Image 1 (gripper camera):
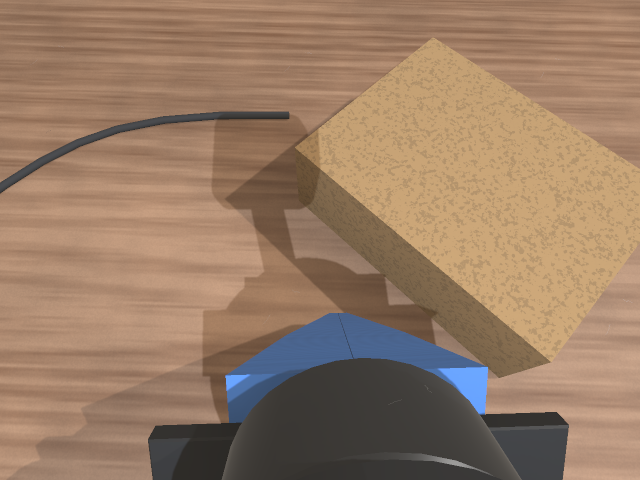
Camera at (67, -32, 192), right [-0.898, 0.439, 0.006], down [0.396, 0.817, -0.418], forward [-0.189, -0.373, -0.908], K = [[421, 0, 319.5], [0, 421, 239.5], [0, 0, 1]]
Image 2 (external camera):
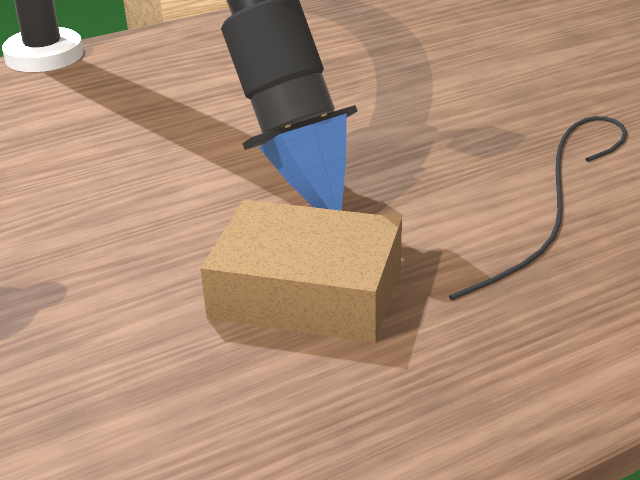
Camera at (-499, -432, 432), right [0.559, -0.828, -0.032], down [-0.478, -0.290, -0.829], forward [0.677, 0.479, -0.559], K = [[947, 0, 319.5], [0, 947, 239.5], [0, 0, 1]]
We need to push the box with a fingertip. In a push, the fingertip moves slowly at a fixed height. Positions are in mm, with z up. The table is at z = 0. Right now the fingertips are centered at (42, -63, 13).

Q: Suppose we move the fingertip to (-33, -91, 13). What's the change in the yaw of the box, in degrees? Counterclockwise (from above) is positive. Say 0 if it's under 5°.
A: 0

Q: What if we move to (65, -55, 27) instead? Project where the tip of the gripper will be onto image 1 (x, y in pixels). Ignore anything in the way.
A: (294, 368)

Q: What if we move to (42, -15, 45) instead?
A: (411, 446)
